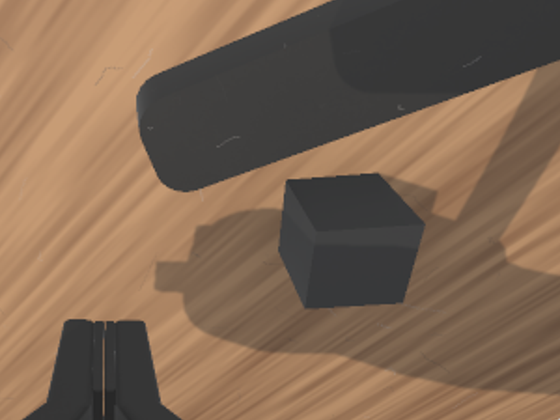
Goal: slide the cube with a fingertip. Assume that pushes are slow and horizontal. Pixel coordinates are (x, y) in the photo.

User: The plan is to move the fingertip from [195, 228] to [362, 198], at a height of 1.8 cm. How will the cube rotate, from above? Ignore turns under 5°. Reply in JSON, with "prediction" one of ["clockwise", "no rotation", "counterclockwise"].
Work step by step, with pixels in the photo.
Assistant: In the photo, it goes mostly right.
The center of mass is at [342, 239]. Projected to the push's height, it's at [345, 244].
The push's line passes above the center of mass.
Pushing right, above the center of mass, turns it clockwise.
Answer: {"prediction": "clockwise"}
